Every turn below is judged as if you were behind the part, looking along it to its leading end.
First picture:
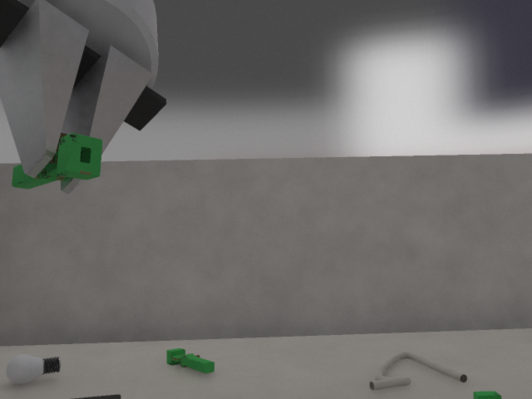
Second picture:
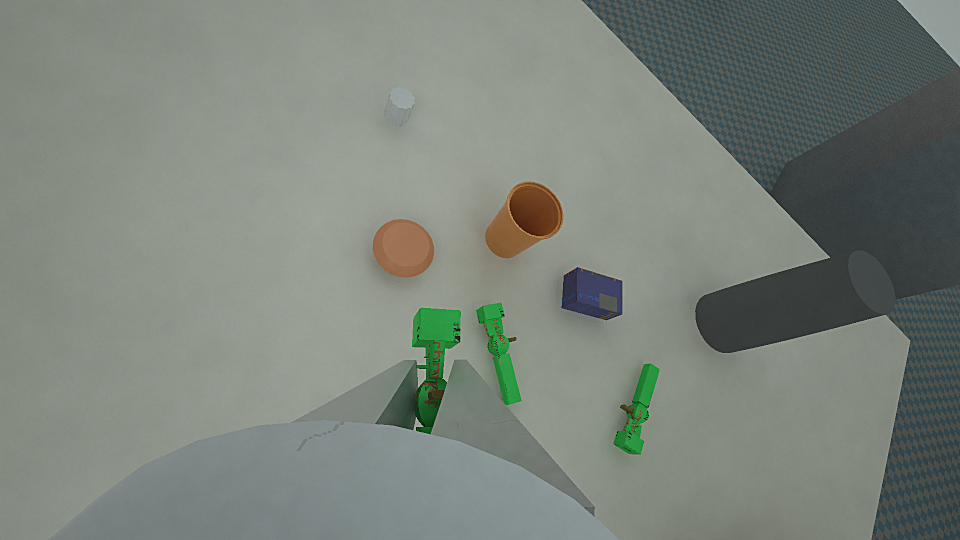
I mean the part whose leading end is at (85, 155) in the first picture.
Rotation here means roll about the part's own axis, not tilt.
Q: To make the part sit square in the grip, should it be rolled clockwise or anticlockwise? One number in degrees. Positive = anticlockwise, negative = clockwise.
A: 17.6
